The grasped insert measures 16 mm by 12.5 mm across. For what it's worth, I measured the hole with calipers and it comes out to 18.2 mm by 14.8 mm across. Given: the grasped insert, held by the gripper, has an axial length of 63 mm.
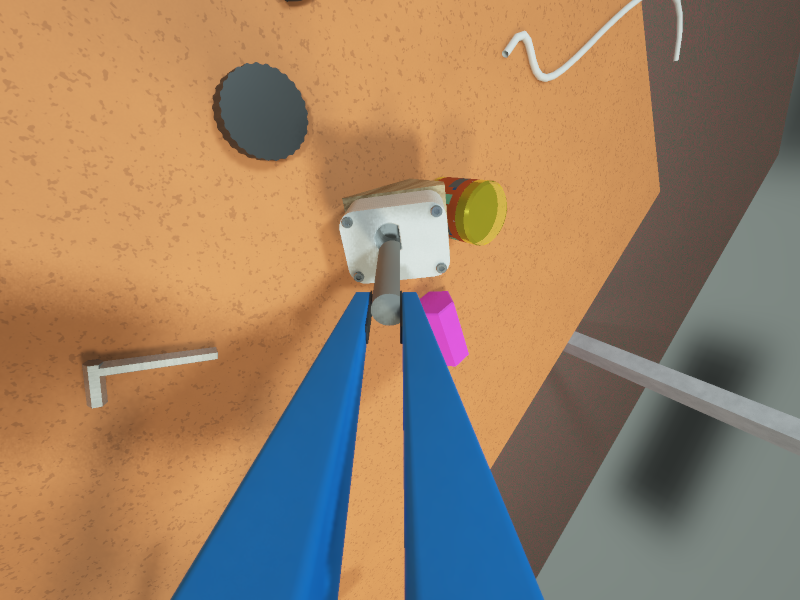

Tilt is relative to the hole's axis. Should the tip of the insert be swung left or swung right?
It should be swung right.

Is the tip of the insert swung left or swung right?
It's swung left.

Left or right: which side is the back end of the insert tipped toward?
Right

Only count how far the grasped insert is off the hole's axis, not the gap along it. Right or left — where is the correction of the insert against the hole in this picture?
Left

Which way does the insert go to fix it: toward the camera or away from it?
Toward the camera, 6.4 mm.

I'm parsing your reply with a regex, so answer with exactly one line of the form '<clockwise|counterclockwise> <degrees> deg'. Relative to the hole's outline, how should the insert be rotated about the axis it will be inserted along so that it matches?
counterclockwise 8 deg

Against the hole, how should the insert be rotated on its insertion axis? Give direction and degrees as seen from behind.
Anticlockwise 8°

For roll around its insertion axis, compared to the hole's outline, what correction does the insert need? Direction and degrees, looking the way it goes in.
Counterclockwise 8°
